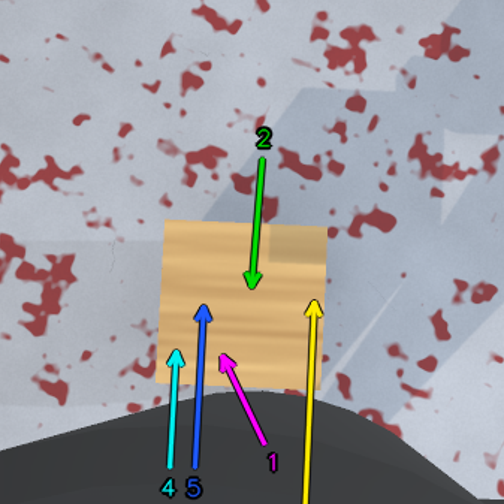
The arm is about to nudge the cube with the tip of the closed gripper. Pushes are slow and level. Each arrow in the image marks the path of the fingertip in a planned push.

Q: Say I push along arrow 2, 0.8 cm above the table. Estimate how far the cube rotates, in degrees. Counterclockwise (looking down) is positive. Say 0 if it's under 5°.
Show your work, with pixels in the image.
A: The push goes from [262, 159] to [251, 286].
In the image, it goes mostly down.
The center of mass is at [247, 309].
The push's line passes through the center of mass.
Pushing down, through the center of mass, slides it with almost no turn.
Answer: 0
